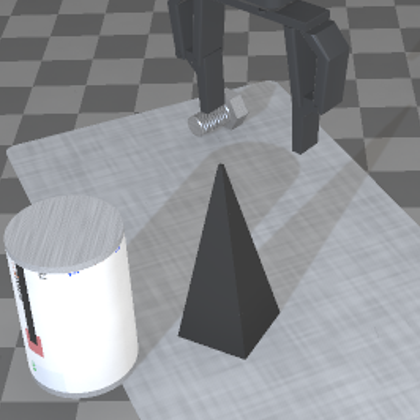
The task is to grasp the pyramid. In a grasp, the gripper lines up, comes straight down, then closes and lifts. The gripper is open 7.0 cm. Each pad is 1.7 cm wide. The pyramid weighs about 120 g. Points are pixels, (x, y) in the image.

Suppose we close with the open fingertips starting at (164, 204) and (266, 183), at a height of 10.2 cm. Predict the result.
It slips out as the fingers close.
